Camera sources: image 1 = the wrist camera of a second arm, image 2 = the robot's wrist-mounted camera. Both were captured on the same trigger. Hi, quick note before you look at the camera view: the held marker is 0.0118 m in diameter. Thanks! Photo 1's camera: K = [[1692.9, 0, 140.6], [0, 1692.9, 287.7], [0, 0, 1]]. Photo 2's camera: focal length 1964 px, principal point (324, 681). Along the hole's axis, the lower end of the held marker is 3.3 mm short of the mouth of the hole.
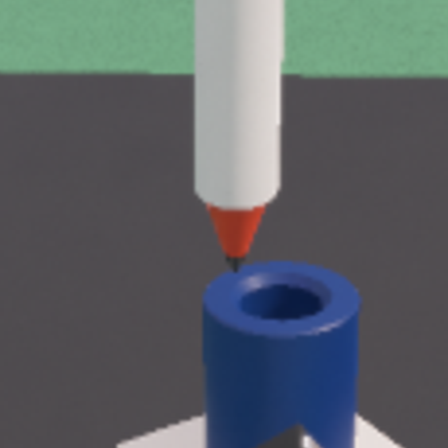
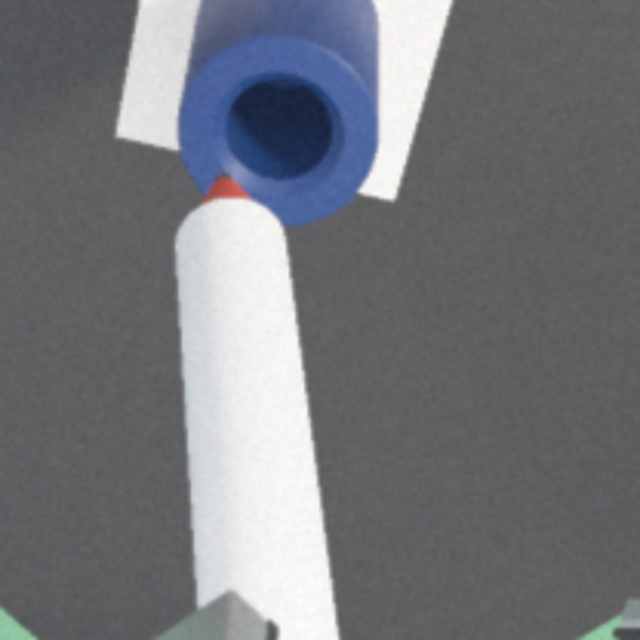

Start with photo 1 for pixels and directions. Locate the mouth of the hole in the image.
(280, 295)
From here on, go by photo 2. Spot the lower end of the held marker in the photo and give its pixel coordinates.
(223, 175)
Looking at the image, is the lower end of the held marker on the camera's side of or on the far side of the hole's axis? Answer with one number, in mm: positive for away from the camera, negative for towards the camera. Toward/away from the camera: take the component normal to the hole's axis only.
+4
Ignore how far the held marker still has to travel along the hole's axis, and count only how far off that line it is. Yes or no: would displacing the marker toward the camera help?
Yes
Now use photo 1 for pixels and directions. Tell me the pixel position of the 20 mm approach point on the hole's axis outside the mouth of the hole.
(281, 171)
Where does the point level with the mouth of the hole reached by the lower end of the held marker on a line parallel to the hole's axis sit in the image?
(235, 290)
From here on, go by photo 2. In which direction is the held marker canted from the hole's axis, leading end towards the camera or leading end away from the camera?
towards
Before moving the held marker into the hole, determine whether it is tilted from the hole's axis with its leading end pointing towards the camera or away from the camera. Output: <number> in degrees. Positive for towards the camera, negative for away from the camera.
+4
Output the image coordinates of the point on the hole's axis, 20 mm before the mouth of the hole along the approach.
(270, 216)
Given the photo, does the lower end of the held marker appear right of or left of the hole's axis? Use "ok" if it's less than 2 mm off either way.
left
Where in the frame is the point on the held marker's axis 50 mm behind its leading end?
(250, 449)
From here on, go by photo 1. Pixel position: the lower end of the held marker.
(235, 270)
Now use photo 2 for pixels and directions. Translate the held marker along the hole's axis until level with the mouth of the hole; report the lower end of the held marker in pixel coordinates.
(225, 162)
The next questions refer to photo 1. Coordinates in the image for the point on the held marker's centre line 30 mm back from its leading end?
(237, 91)
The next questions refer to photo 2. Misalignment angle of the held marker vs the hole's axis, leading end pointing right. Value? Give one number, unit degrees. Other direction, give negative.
-7
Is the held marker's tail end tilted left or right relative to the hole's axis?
right
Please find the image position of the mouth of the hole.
(278, 135)
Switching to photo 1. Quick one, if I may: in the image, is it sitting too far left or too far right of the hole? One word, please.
left
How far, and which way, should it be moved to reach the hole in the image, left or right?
7 mm right
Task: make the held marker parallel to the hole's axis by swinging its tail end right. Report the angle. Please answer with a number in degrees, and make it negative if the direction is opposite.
-1
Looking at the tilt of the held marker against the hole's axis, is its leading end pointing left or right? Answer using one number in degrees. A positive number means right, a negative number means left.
-1
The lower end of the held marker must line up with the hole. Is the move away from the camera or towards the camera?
towards
